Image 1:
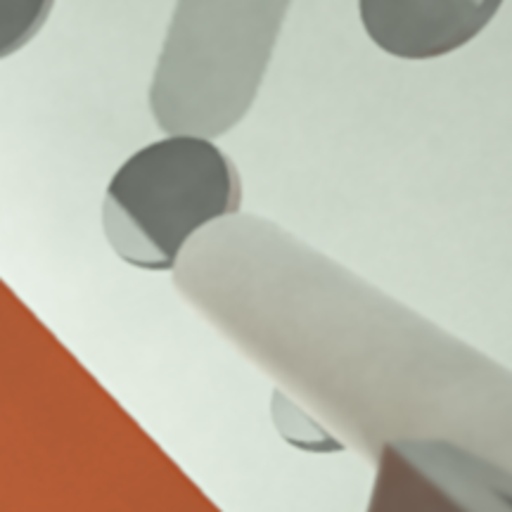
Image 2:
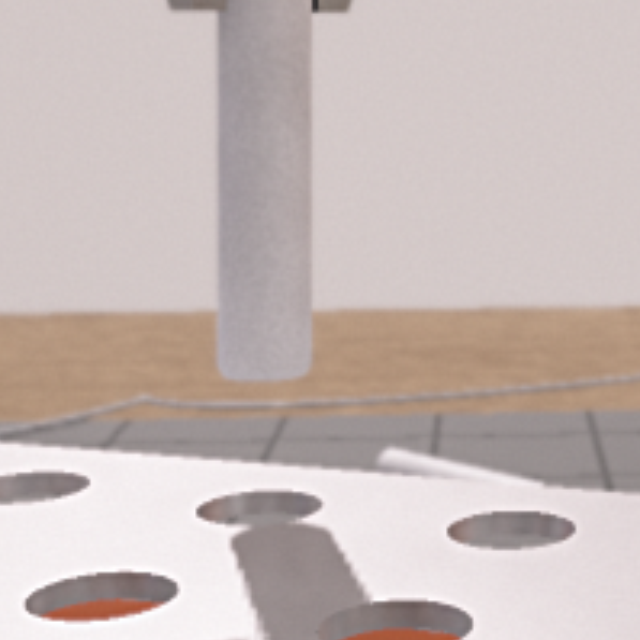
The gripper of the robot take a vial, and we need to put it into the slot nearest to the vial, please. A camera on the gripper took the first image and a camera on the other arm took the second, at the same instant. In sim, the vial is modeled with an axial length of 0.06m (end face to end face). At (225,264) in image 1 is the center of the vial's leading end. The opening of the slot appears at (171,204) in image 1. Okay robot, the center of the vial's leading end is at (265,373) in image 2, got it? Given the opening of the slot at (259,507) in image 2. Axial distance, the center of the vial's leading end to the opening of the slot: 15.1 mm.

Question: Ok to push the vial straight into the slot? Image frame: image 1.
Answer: Yes. It's lined up and straight, so guide it straight in.
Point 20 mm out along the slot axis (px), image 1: (264,269)
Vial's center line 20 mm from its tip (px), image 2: (265,198)
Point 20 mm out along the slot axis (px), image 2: (259,332)
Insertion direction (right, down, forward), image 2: [-0.01, 1.00, 0.05]
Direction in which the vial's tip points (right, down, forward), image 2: [-0.01, 1.00, 0.05]
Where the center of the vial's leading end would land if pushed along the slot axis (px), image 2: (265,503)
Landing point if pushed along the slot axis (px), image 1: (159,216)
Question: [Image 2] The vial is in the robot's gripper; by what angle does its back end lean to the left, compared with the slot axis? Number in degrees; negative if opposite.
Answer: 0
